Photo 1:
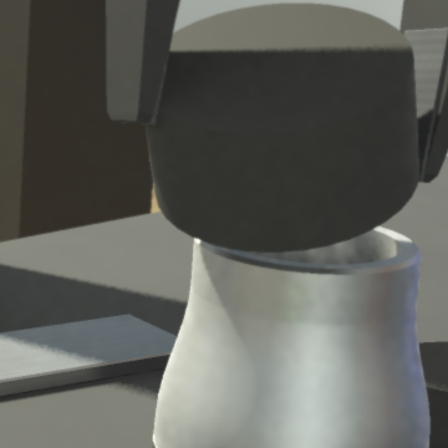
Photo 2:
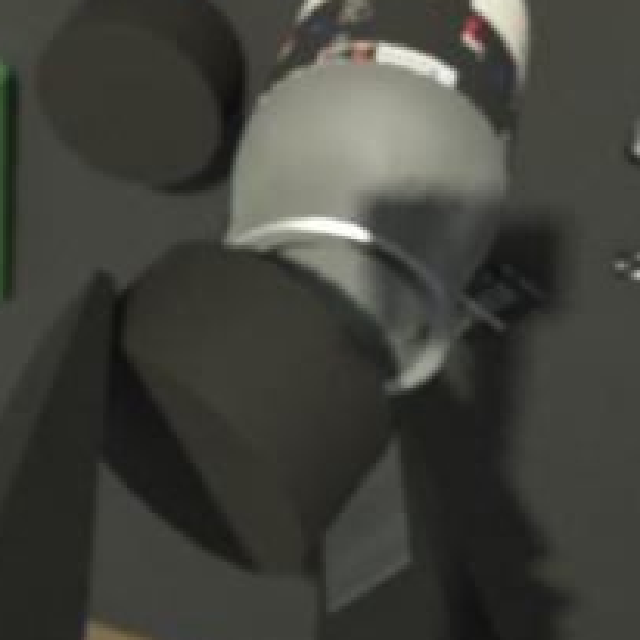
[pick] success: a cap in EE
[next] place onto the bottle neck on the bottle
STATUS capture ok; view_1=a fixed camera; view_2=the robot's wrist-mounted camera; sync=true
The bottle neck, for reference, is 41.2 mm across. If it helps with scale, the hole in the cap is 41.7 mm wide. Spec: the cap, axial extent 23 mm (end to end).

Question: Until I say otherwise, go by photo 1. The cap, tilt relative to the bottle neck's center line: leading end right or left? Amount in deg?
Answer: Right, 9°
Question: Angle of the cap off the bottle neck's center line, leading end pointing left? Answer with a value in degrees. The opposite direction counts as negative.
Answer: -9
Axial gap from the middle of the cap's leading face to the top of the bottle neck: 11.8 mm
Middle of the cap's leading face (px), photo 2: (266, 359)
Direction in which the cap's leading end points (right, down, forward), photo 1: [0.07, 0.83, 0.55]
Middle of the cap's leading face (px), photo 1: (287, 179)
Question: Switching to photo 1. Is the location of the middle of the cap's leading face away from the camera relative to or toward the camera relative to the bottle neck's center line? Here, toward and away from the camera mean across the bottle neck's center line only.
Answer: Toward
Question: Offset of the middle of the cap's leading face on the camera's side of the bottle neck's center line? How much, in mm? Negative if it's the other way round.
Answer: 5.2
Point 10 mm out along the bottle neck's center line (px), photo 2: (312, 364)
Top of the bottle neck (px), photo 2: (326, 319)
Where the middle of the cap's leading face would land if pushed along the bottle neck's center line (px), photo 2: (285, 307)
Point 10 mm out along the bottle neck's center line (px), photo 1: (313, 185)
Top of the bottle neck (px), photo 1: (308, 239)
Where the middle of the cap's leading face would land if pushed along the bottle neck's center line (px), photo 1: (281, 244)
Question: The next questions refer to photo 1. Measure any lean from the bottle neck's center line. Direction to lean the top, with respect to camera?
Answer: Away from the camera.
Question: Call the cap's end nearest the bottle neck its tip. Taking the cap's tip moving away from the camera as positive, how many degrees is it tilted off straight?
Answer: 20°
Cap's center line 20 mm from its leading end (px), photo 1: (277, 79)
